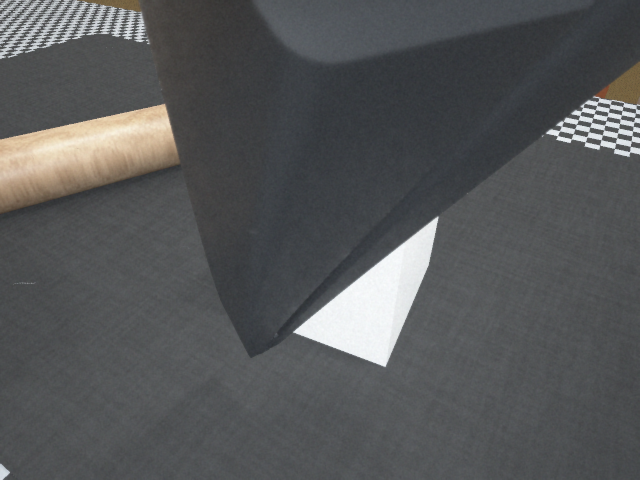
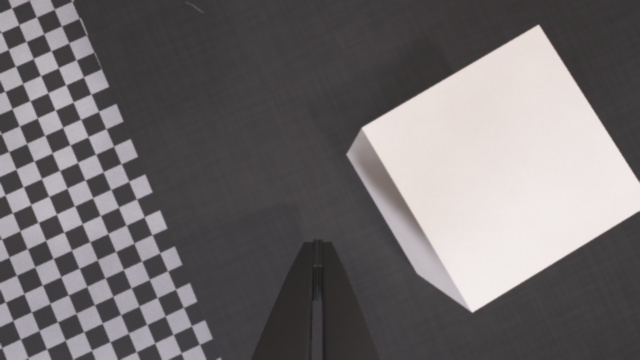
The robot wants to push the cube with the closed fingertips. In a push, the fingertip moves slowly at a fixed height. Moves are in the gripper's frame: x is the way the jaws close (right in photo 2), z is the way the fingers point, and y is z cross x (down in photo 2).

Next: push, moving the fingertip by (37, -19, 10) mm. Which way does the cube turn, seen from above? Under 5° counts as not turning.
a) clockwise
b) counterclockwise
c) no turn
c

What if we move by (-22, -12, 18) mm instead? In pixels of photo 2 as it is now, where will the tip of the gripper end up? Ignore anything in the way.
(259, 200)

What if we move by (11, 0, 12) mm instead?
(348, 238)

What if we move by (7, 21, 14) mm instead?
(334, 280)

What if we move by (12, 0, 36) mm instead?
(345, 207)

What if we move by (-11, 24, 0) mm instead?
(288, 311)

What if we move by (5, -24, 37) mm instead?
(331, 154)

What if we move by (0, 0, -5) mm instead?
(317, 265)
